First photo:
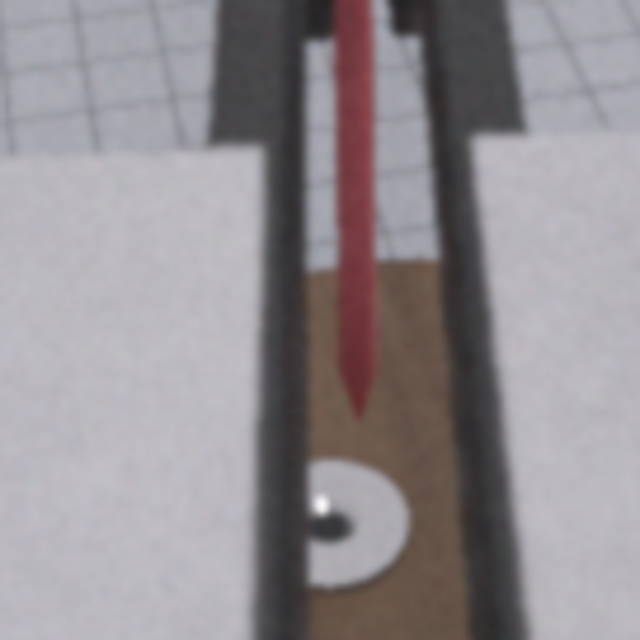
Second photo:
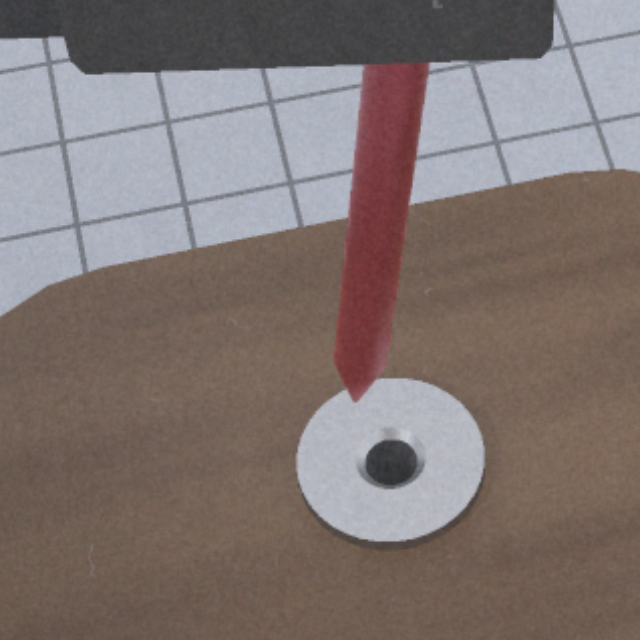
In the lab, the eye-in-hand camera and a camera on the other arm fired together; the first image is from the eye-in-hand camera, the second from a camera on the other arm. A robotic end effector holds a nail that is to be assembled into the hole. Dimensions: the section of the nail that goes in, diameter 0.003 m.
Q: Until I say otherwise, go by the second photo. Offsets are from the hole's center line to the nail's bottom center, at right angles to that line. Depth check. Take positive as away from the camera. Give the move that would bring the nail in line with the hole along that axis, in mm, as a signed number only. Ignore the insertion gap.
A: +2.3
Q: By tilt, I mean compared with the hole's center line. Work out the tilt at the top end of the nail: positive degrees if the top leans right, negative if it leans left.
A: +8°
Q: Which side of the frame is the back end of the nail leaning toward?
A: Right
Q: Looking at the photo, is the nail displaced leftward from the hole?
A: Yes
